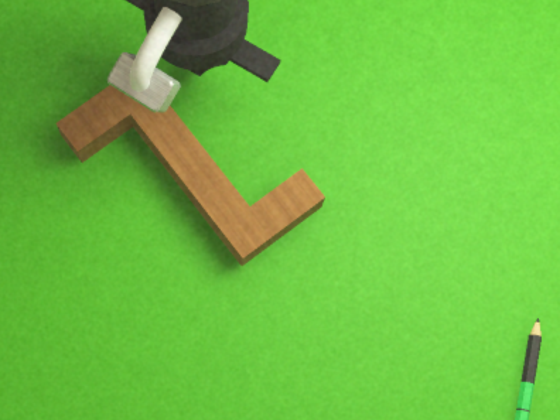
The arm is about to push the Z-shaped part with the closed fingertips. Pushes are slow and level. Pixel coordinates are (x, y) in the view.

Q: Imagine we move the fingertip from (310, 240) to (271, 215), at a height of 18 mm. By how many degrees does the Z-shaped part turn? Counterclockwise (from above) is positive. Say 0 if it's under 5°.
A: 0
